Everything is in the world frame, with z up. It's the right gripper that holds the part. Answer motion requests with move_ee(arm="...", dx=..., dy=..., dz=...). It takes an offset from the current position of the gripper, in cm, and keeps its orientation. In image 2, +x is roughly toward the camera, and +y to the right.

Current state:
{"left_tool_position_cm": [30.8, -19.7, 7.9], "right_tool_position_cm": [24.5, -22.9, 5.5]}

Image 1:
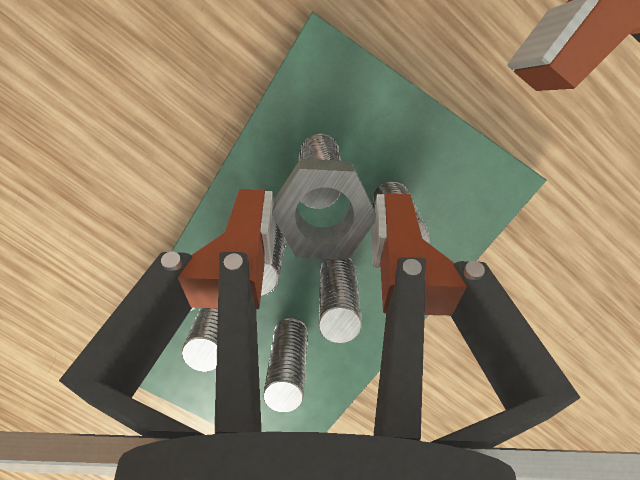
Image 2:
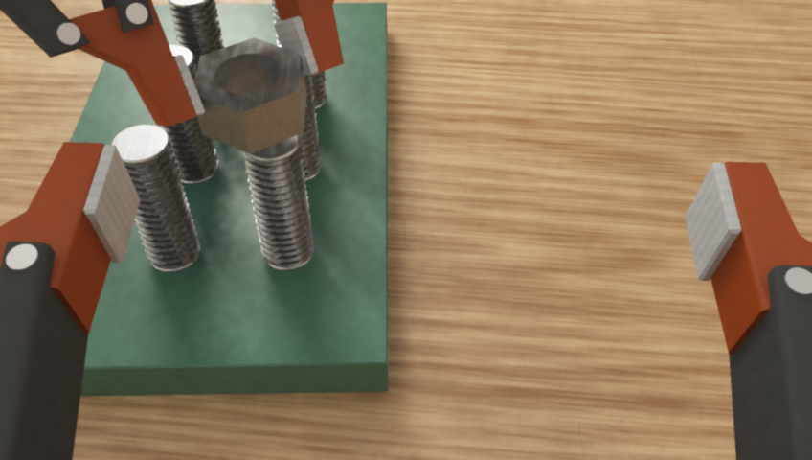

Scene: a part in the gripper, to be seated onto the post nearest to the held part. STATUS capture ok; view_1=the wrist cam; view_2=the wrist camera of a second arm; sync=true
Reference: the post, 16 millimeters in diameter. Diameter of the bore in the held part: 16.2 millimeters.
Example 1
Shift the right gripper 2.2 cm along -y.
move_ee(arm="right", dx=0.0, dy=-2.2, dz=0.0)
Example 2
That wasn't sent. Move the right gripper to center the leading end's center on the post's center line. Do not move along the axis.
move_ee(arm="right", dx=0.2, dy=0.3, dz=0.0)
